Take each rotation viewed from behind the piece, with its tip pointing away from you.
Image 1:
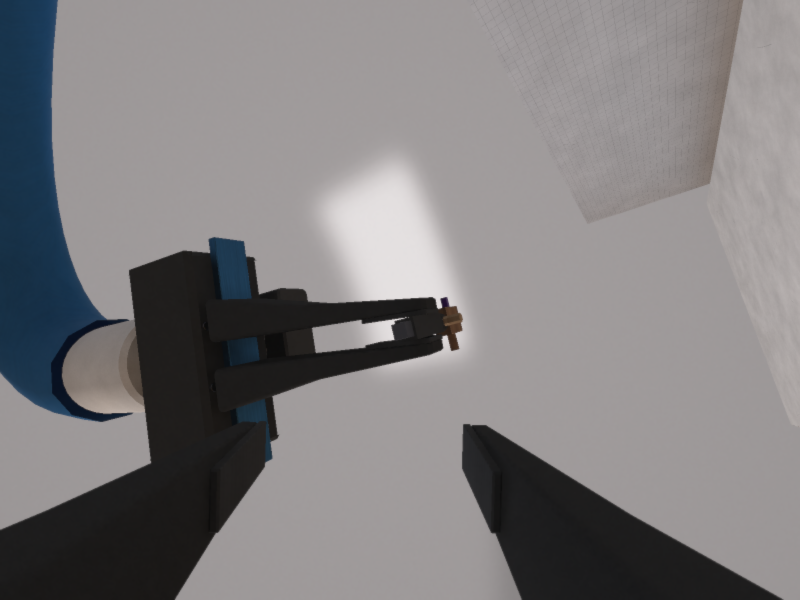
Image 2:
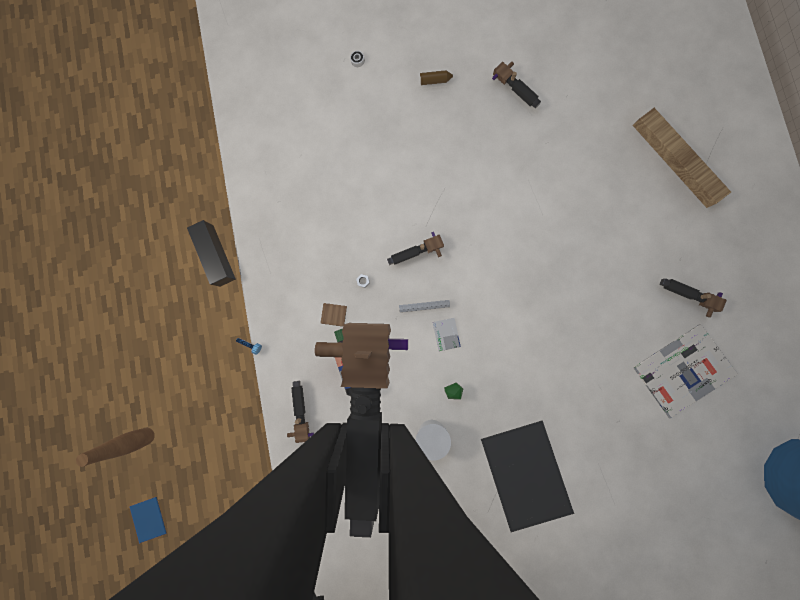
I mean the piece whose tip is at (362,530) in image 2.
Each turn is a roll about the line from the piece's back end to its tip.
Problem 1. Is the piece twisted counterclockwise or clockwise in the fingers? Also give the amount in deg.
6 degrees clockwise
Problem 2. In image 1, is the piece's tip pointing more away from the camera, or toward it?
toward
